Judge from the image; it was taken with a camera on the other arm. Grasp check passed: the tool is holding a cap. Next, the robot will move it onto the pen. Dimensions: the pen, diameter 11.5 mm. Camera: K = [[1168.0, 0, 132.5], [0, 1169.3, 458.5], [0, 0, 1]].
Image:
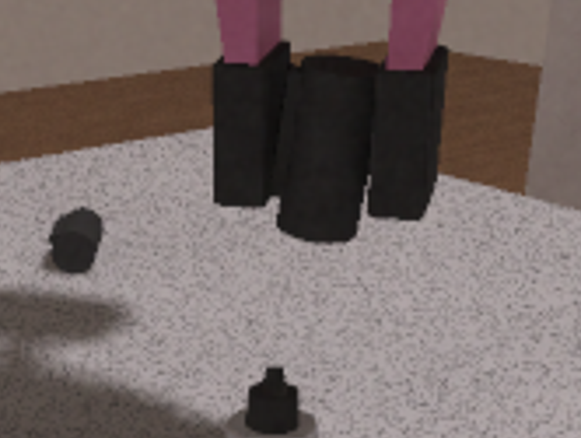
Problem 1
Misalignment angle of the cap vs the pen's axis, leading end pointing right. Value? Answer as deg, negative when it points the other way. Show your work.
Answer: Leading end at (316,229)
30 mm back along its center line: (344,68)
If it were straight, that would be at (325,65)
The difference has a component of 19.3 px right
At about 5.69 px/mm, that's 19.3 / 5.69 = 3.4 mm
Its rear end leans asin(3.4 / 30) = 7° that way, so its leading end points left
Answer: -7
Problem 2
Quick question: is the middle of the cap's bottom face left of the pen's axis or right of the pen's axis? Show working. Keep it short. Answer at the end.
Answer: Leading end at (316,229), pen at (274,369)
Gap along the axis ≈ 30.1 mm
Pushed straight on, it lands at (308,374)
Its miss has a component of 33.6 px right
Scale that way ≈ 4.95 px/mm
Offset = 33.6 / 4.95 = 6.8 mm
Answer: Right
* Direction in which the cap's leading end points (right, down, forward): [-0.09, 0.84, 0.53]
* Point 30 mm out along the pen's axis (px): (280,225)
